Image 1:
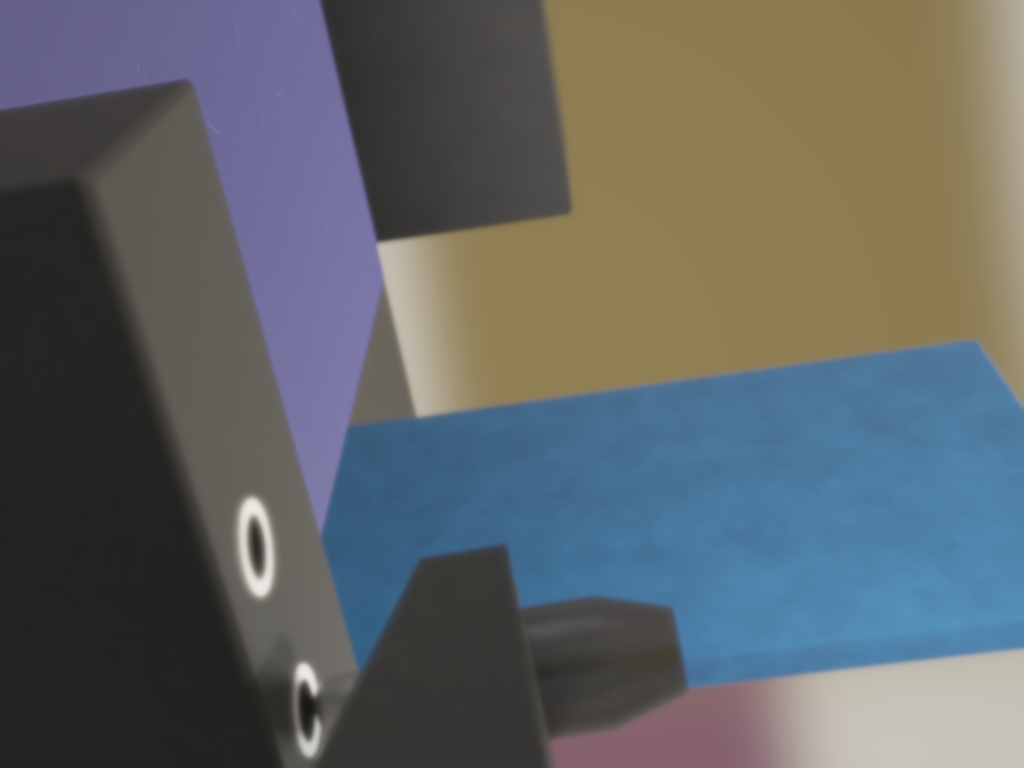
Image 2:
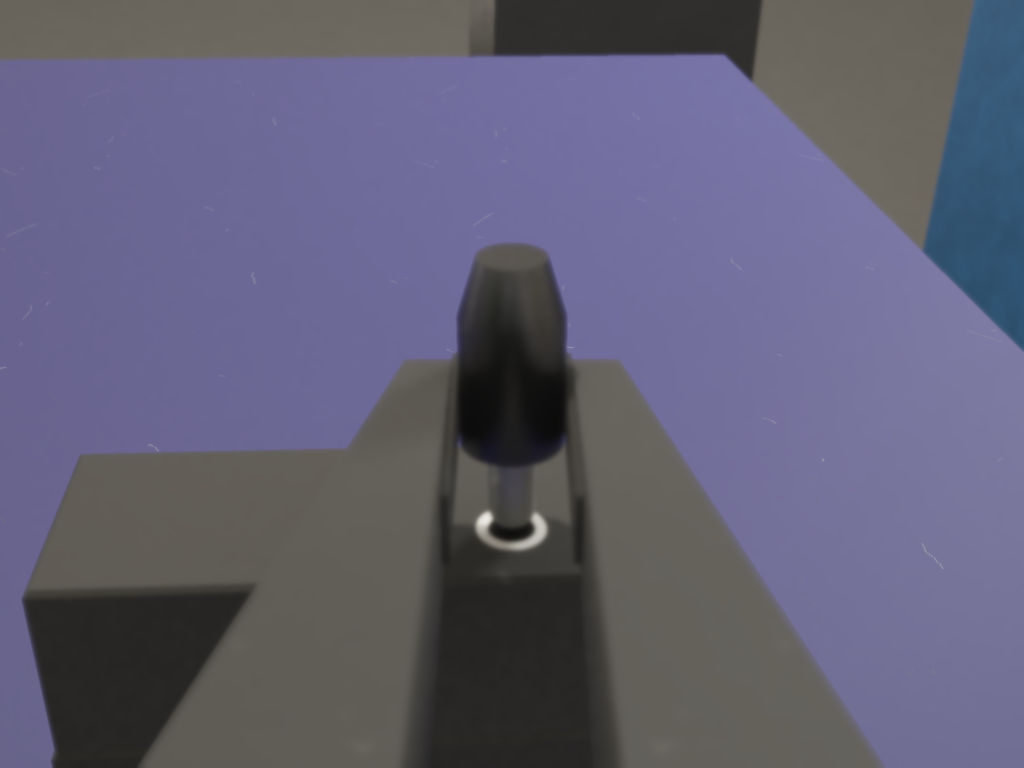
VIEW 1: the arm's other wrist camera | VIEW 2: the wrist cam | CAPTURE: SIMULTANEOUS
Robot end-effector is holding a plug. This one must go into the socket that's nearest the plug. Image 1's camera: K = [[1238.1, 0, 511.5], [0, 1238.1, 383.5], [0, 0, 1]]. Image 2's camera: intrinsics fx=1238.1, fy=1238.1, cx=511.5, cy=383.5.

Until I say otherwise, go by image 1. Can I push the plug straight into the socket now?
No. Swing the plug's back end 2° down in the image, pivoting on its tip. Then guide it straight in.
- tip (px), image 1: [320, 707]
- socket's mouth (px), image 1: [306, 710]
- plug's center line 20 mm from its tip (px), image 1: [531, 673]
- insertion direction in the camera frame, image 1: [-0.99, 0.14, 0.09]
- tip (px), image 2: [511, 518]
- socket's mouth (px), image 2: [511, 528]
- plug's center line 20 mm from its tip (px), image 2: [511, 370]
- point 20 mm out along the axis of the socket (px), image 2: [516, 384]
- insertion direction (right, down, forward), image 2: [-0.03, 0.87, 0.50]
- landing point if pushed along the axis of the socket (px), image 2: [511, 527]
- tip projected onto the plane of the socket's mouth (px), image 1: [307, 708]
